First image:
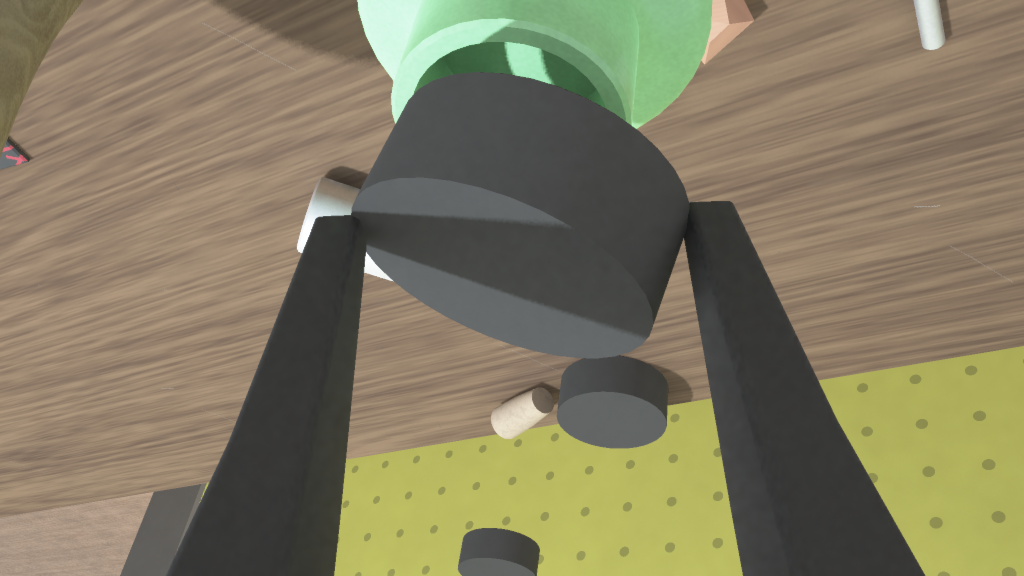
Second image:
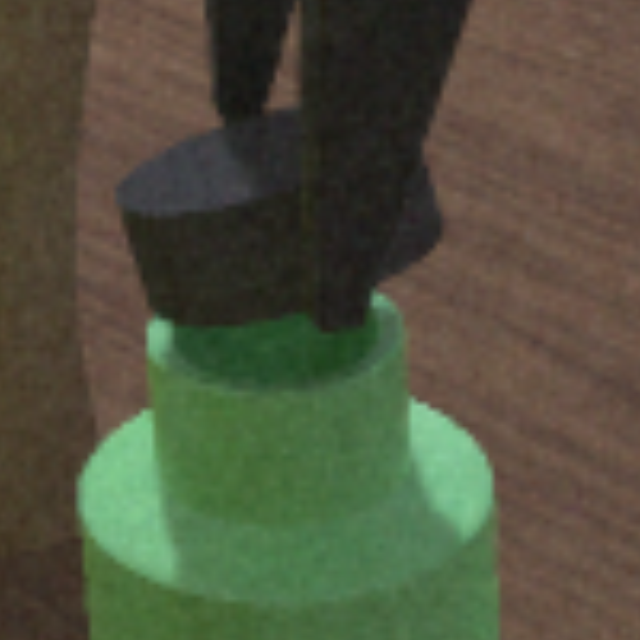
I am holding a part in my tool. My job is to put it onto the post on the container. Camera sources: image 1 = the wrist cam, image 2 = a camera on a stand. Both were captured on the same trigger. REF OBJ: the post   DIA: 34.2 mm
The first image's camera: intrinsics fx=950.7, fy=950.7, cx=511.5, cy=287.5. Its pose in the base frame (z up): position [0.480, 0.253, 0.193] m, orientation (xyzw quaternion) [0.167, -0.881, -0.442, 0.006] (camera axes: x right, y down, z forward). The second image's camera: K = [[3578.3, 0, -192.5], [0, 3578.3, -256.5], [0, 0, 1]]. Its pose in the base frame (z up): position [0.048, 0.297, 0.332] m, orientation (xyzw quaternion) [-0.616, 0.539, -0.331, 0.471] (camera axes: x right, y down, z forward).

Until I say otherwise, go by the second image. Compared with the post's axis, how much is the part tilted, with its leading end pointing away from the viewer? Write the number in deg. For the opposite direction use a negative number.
-11
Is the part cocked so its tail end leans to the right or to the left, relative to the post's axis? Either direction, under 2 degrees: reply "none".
left
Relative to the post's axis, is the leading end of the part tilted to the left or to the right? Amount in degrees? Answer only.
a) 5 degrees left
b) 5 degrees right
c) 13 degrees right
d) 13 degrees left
c
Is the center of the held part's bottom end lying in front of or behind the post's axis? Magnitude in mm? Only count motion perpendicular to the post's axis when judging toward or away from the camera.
5.5 mm in front
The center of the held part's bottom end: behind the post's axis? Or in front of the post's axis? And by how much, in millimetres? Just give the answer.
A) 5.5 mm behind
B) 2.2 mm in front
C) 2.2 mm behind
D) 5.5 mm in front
D
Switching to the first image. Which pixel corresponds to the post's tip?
[509, 123]
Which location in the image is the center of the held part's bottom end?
[542, 177]
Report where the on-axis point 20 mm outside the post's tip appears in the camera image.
[487, 229]
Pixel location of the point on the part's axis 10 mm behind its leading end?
[514, 240]
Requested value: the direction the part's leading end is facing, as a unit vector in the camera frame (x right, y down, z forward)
[0.36, -0.84, 0.41]
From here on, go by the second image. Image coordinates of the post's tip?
[274, 328]
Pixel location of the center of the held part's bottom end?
[296, 266]
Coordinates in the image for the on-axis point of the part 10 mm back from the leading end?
[274, 194]
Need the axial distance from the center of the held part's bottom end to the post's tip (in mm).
12.1
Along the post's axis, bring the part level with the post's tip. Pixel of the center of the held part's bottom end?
[301, 348]
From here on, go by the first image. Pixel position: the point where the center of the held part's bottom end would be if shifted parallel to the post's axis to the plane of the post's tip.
[552, 115]
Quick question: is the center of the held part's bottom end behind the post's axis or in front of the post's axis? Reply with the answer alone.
in front
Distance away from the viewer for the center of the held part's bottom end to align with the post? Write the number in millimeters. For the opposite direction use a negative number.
2.9
